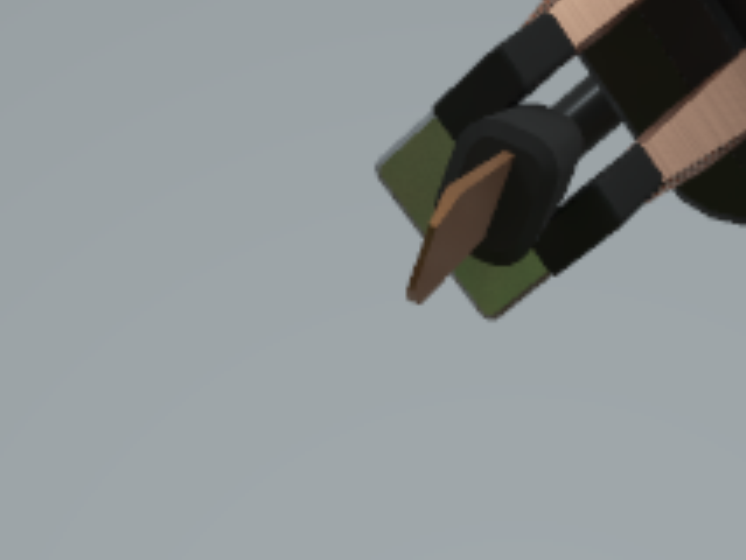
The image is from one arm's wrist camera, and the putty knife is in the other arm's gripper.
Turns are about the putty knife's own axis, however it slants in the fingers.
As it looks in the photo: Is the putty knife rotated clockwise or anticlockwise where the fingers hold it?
anticlockwise
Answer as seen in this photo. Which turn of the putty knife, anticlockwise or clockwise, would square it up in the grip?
clockwise
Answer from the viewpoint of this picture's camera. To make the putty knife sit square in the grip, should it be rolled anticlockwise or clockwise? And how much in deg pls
clockwise, 29.7 degrees
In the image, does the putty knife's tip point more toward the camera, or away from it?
toward
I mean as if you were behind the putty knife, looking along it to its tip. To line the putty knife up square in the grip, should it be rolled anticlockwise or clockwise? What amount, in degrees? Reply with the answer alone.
anticlockwise, 29.7 degrees
